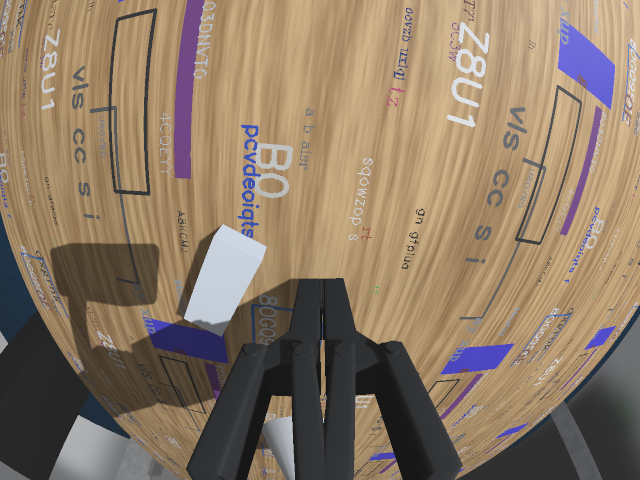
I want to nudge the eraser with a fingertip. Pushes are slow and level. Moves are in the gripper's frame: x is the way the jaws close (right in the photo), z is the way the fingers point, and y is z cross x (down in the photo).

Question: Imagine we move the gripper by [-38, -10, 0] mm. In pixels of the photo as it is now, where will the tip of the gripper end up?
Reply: [231, 276]

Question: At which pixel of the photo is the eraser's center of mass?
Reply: [220, 286]

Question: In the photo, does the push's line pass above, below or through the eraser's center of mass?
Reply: Above it

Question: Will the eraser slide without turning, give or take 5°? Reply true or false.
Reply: false
